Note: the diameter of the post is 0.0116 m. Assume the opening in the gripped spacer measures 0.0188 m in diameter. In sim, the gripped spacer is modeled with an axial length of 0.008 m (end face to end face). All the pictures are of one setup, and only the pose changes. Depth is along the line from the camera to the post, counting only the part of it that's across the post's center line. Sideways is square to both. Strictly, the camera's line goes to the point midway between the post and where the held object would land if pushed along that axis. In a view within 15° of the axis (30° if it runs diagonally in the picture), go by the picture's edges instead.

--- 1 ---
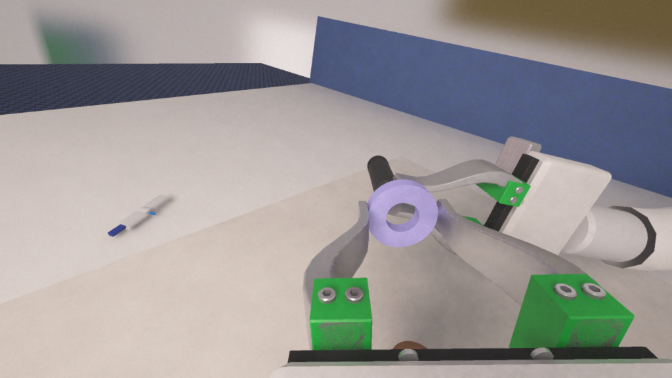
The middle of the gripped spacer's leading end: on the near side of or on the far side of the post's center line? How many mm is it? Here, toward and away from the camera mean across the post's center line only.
near side, 7 mm
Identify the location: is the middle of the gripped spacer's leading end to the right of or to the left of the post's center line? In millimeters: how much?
right, 3 mm
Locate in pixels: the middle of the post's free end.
[392, 207]
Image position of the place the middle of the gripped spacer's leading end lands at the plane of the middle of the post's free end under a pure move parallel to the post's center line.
[393, 196]

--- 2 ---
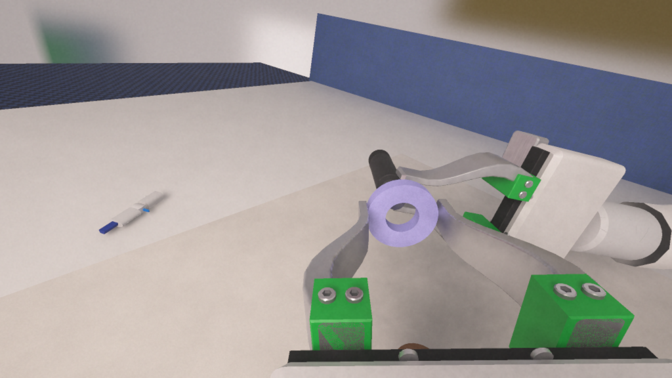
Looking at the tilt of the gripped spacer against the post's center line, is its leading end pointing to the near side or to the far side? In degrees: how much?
0°
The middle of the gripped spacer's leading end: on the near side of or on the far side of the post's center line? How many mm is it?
0 mm
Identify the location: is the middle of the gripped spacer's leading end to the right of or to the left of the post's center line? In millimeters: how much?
0 mm
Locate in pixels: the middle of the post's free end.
[396, 201]
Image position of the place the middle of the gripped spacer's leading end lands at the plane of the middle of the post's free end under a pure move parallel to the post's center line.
[396, 201]

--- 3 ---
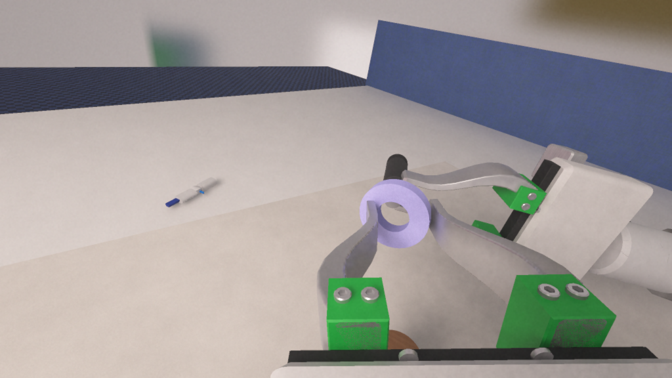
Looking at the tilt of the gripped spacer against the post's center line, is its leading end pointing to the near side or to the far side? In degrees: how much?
far side, 1°
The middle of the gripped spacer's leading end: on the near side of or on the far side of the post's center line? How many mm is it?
near side, 7 mm
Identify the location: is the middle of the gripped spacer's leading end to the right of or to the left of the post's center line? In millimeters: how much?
right, 3 mm
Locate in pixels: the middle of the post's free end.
[392, 200]
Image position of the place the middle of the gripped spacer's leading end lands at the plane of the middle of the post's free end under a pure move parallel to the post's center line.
[397, 191]

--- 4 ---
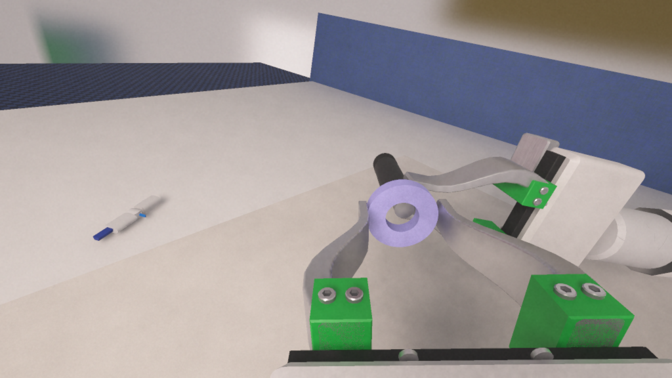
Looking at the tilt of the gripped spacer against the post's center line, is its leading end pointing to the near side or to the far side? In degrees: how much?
0°
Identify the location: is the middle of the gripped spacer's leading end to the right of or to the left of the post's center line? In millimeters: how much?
left, 3 mm
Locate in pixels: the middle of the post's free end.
[404, 209]
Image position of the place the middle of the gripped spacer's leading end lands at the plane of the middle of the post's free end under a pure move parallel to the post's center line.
[399, 209]

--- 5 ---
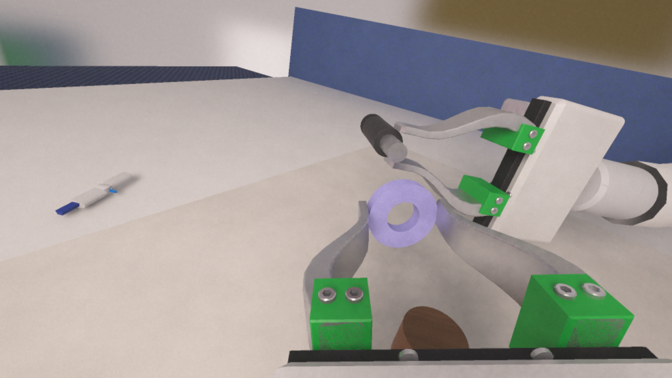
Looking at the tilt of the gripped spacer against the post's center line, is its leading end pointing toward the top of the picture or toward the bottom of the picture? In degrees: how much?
down, 1°
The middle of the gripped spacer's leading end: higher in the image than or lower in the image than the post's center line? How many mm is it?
lower, 33 mm
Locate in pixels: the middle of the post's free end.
[397, 152]
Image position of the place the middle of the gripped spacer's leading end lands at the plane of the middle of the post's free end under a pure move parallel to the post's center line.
[394, 204]

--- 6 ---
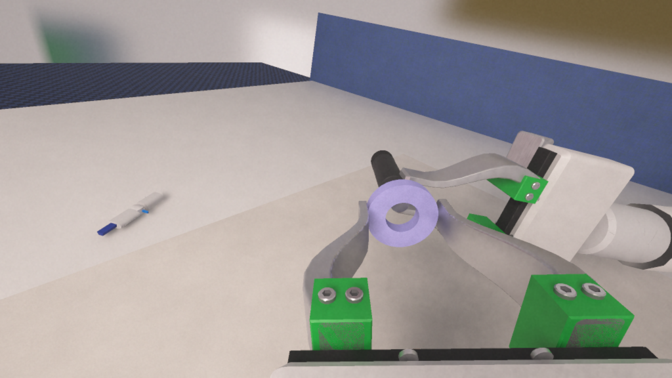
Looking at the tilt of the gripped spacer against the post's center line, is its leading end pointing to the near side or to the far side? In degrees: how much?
0°
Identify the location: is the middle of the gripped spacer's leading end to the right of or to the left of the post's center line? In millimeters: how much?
left, 2 mm
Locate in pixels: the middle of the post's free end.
[400, 204]
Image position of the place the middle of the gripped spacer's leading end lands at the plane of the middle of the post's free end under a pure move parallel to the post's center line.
[397, 204]

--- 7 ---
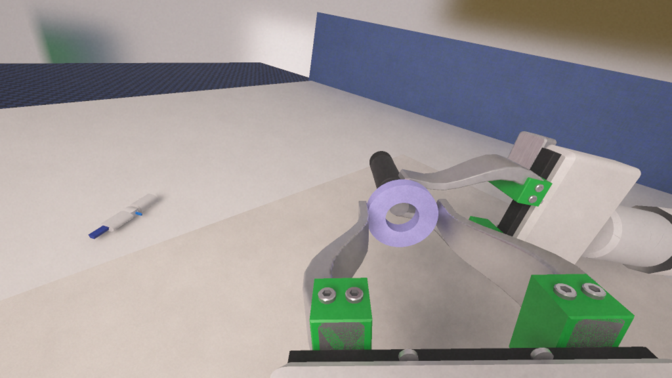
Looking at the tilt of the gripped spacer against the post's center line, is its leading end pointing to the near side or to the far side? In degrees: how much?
0°
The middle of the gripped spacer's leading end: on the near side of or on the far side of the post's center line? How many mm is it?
far side, 2 mm
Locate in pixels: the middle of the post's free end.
[398, 207]
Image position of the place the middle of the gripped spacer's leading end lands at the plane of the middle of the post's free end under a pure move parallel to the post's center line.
[399, 209]

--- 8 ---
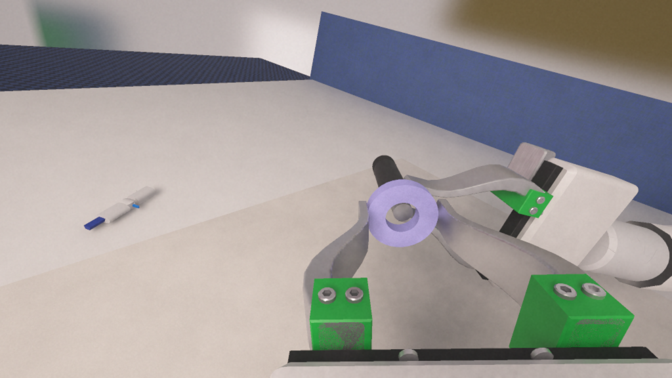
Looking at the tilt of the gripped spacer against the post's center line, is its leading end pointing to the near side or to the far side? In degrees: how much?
0°
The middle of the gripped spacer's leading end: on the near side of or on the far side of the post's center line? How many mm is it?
near side, 3 mm
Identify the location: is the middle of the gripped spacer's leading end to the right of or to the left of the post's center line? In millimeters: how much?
left, 1 mm
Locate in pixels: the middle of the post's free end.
[403, 212]
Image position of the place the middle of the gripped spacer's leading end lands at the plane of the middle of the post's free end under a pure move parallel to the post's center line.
[399, 210]
